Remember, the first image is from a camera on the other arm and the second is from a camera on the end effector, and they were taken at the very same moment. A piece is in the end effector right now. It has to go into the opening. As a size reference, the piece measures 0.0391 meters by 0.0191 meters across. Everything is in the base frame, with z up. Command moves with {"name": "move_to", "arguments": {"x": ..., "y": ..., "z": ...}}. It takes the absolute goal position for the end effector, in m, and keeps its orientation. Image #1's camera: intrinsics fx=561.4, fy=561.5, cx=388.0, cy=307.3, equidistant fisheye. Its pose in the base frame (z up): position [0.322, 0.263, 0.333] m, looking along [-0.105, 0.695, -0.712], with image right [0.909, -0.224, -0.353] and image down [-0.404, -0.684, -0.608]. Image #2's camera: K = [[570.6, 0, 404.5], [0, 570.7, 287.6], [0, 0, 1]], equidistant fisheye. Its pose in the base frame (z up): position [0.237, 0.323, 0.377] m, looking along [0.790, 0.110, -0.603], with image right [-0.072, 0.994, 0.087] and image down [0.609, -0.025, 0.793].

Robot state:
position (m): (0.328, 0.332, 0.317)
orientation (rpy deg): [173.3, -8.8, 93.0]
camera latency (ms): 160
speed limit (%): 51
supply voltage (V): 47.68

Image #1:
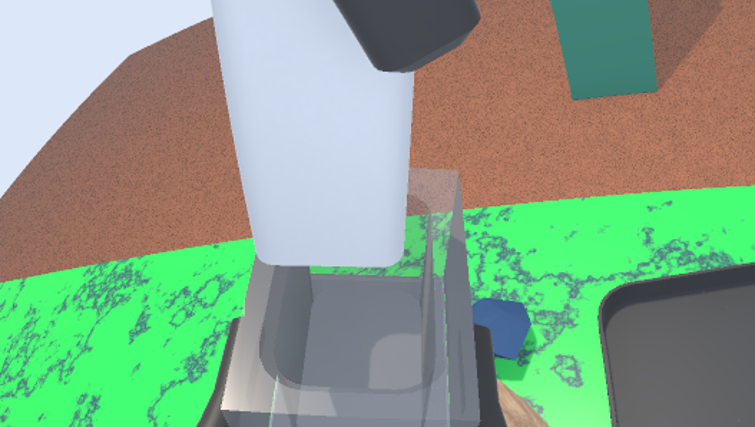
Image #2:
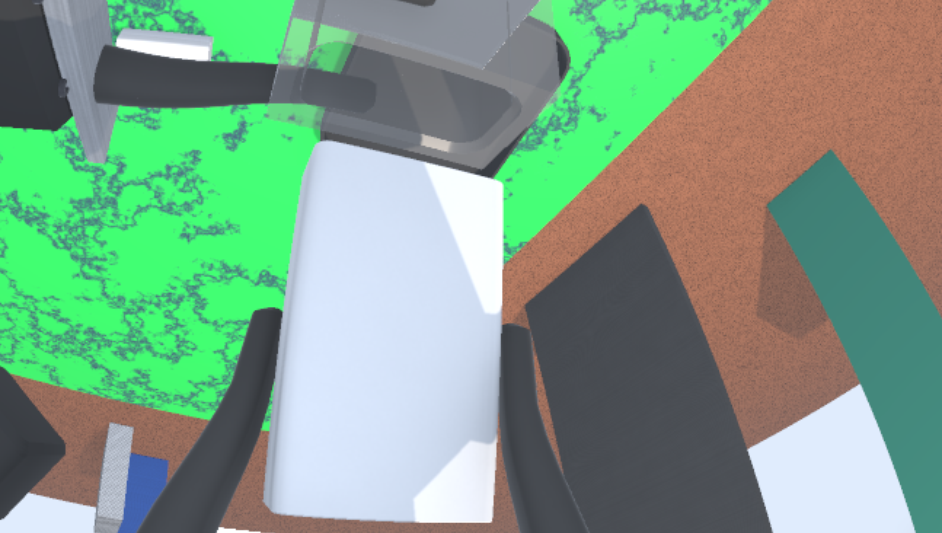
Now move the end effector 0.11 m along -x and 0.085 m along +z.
{"name": "move_to", "arguments": {"x": 0.218, "y": 0.332, "z": 0.402}}
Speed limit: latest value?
51%
